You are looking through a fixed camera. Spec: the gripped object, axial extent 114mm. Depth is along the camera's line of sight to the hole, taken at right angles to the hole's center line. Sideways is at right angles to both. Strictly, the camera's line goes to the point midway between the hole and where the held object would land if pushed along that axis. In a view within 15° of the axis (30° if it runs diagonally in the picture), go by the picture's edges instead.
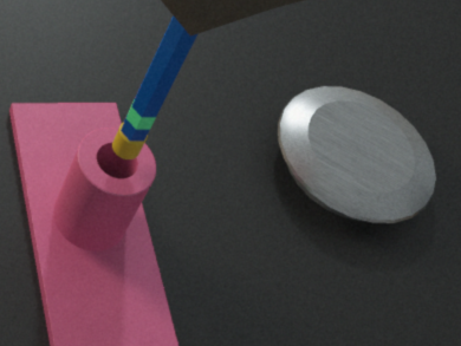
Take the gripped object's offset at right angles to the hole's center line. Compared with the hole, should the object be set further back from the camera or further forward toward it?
Further forward
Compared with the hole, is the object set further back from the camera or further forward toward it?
Further back
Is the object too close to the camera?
No.
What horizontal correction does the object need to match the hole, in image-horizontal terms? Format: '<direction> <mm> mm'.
left 0.8 mm
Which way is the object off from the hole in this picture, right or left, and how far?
Right, 0.8 mm
